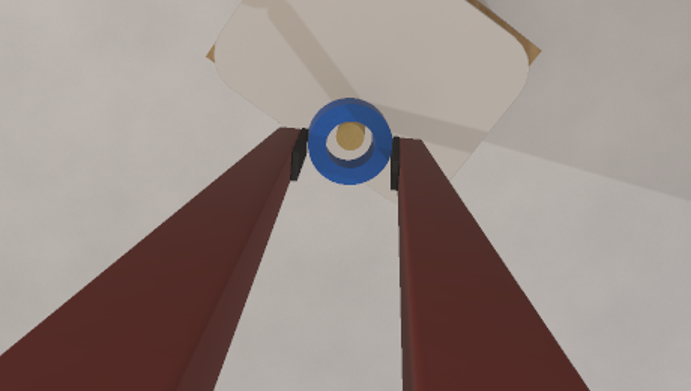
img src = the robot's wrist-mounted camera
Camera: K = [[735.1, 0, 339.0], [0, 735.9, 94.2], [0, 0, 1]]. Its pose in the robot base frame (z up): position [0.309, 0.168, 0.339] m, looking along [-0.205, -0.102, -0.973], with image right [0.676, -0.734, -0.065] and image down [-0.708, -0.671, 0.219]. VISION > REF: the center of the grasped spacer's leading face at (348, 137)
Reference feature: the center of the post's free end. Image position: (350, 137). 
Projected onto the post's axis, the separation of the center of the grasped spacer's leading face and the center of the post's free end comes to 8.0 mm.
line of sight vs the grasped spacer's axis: 18 deg
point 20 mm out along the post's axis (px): (345, 162)
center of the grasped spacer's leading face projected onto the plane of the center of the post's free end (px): (350, 128)
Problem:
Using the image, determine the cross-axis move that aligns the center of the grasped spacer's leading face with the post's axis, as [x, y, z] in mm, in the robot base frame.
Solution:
[-1.7, -1.5, 0.0]
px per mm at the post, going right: 4.1
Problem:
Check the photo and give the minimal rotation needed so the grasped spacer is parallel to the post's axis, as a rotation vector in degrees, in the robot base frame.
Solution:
[-7, -4, 0]
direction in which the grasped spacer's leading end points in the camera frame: [-0.07, -0.24, 0.97]
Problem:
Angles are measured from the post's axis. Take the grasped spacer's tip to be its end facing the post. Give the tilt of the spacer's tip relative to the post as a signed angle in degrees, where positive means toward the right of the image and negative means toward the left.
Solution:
-8°
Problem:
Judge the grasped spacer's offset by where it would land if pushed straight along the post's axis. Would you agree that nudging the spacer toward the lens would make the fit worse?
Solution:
Yes
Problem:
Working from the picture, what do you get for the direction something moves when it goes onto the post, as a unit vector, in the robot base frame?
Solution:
[0.00, 0.00, -1.00]
